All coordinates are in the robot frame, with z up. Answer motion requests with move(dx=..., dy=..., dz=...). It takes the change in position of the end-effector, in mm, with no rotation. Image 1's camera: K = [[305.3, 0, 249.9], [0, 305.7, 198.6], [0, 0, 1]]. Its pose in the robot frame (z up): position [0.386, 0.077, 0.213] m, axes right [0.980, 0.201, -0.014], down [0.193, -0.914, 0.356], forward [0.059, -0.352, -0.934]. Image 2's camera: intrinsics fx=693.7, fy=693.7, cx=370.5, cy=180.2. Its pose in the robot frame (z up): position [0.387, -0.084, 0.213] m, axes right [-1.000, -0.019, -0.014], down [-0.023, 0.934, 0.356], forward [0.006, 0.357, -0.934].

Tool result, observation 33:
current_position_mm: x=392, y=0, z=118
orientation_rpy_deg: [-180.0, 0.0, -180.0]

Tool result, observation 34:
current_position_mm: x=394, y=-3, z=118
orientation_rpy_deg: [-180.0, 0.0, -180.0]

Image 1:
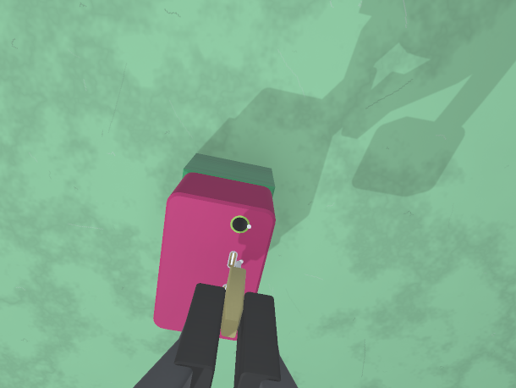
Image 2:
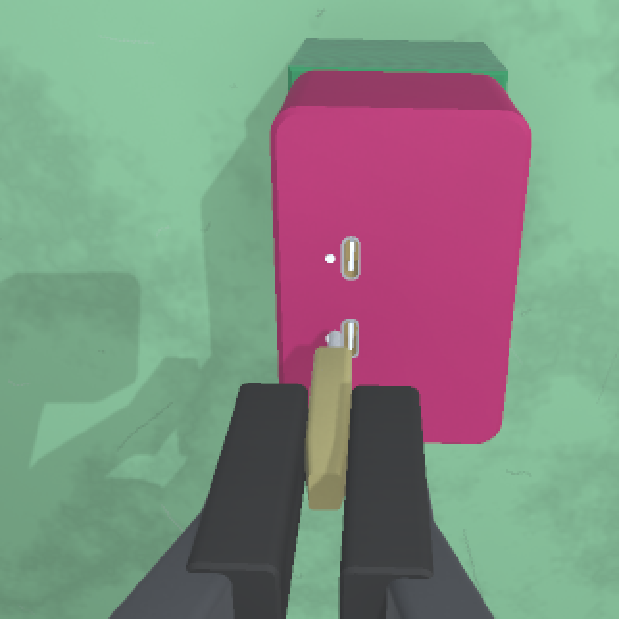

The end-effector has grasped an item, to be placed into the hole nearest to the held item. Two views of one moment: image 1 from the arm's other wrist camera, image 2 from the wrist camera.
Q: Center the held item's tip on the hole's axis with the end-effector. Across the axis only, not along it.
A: move(dx=-3, dy=1, dz=0)

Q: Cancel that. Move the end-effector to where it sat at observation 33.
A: move(dx=-2, dy=3, dz=0)

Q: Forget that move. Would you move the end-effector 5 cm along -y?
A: move(dx=0, dy=-50, dz=0)
